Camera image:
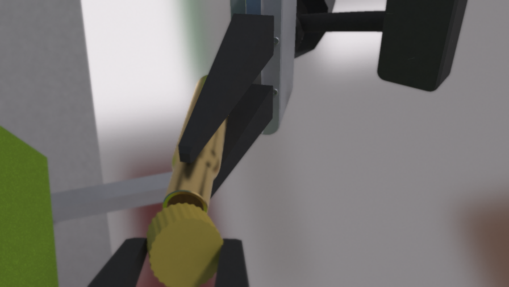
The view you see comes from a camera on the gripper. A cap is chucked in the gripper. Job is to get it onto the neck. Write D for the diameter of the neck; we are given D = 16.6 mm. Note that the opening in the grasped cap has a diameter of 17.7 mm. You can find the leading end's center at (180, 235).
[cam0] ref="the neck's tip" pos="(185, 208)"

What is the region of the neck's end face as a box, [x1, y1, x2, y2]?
[162, 190, 207, 224]

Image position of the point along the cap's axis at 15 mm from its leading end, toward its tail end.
(187, 252)

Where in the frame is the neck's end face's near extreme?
(189, 191)

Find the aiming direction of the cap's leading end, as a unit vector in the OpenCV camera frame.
[-0.30, -0.15, 0.94]

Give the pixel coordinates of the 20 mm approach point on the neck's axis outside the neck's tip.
(175, 249)

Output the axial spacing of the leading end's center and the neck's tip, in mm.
11.7 mm

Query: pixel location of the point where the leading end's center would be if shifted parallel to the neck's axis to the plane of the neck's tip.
(186, 212)

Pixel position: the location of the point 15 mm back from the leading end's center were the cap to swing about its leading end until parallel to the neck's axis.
(172, 270)

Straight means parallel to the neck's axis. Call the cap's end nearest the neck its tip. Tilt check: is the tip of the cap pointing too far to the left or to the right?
left

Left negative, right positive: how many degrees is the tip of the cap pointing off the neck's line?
-12°

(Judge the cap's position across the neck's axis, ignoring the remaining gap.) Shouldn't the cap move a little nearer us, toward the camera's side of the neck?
Yes

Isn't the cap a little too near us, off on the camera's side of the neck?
No

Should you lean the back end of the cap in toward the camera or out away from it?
away
